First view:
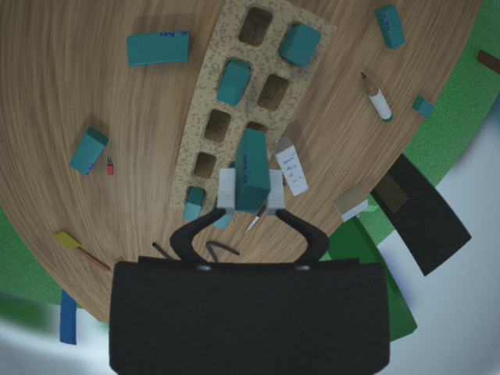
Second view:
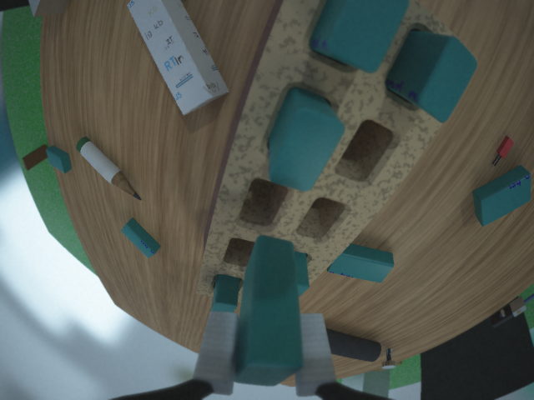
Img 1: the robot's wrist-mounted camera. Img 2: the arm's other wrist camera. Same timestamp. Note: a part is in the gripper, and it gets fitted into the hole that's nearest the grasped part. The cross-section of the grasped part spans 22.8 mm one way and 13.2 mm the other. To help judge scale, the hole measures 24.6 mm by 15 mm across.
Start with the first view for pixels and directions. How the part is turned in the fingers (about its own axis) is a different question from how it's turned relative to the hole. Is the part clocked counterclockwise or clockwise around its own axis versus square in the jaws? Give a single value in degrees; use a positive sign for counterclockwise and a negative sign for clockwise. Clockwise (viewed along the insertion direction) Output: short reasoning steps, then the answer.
Across its tip, its midline runs from (240, 141) to (259, 145)
Square in the fingers, that would run from (240, 143) to (259, 143)
So it's rolled about 15° clockwise
Final answer: -15
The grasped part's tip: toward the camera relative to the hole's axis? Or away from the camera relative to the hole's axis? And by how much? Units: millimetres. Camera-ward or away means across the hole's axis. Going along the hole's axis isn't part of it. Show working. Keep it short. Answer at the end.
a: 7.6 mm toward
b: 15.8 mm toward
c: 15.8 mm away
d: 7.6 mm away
The first view: tip at (249, 143), hole at (252, 139)
The second view: tip at (267, 259), hole at (262, 208)
Let g be the gap along the axis, d the offset away from the first view's camera, and s the offset to the right in the first view
s ≈ -2.0 mm
In the first view it looks 2.7 mm out along the axis: 0.47 g + 0.88 d + 0.01 s = 2.7
In the second view it looks 18.9 mm out along the axis: 0.68 g - 0.73 d + 0.09 s = 18.9
Solving: g = 19.9 mm, d = -7.6 mm
Final answer: a
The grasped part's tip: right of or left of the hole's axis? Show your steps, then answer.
Tip at (249, 143), hole at (252, 139)
Gap along the axis ≈ 20.0 mm
Pushed straight in, it lands at (249, 130)
Its miss has a component of 2.9 px left
Scale that way ≈ 1.41 px/mm
Offset = 2.9 / 1.41 = 2.1 mm
Final answer: Left
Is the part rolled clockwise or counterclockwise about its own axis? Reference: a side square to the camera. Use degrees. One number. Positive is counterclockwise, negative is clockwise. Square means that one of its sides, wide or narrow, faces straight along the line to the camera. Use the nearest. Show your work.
Across its tip, its midline runs from (240, 141) to (259, 145)
Square to the camera, that would run from (240, 143) to (259, 143)
So it's rolled about 19° clockwise
Final answer: -19
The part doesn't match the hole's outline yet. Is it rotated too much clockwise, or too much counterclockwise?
It's rotated too much counterclockwise.
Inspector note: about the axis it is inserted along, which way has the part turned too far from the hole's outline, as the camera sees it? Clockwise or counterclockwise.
counterclockwise
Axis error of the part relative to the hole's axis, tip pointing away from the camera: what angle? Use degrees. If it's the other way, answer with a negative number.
-10
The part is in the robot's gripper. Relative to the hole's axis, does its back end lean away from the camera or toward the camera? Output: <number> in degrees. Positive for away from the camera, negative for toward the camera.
10
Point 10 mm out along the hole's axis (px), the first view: (253, 146)
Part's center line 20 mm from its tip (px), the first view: (250, 166)
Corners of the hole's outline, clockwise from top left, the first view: (249, 121), (269, 128), (255, 155), (237, 149)
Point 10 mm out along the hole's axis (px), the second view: (261, 226)
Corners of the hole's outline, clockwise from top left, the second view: (253, 179), (291, 190), (269, 231), (236, 223)
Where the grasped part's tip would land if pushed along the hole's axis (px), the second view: (268, 220)
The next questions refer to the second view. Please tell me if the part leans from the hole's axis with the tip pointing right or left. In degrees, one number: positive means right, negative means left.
1
